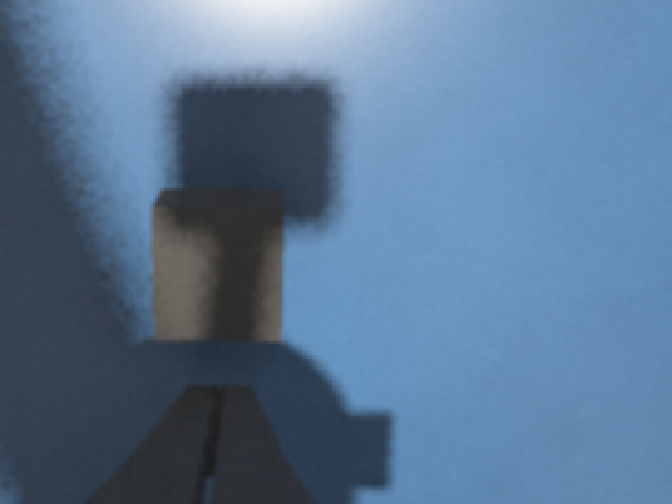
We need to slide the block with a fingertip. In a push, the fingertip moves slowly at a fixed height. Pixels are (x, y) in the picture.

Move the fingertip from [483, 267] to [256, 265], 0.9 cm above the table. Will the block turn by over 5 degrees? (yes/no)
no

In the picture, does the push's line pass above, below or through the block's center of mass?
Through it

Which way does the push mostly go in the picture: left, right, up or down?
left
